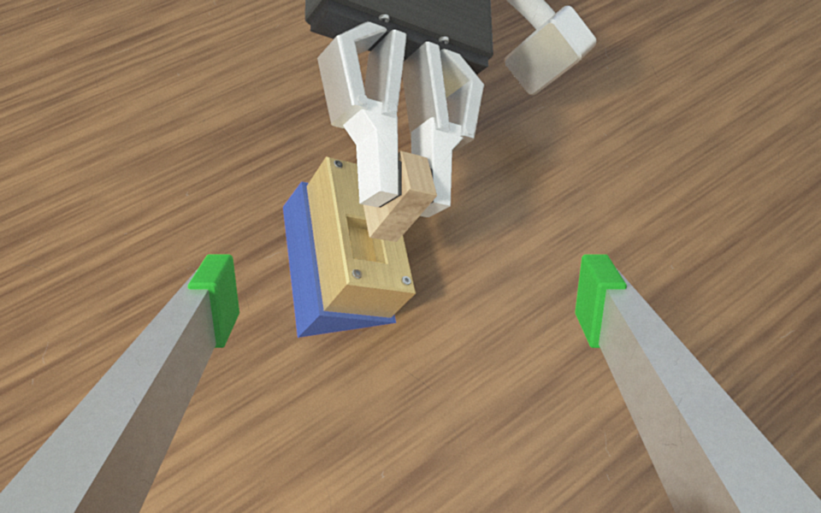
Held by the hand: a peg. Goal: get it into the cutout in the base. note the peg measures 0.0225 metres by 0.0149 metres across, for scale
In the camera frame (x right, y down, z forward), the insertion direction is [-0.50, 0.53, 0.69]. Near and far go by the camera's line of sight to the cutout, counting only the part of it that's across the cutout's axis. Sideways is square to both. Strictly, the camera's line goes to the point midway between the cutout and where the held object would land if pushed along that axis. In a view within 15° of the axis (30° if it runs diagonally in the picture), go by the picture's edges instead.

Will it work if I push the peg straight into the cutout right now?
Yes. It's lined up and straight, so push it straight in.
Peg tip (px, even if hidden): (378, 221)
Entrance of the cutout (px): (366, 238)
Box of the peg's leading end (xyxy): [363, 202, 394, 241]
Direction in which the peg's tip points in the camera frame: [-0.50, 0.53, 0.69]
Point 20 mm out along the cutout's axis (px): (385, 215)
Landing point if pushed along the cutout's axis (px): (364, 238)
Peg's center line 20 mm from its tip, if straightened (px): (398, 197)
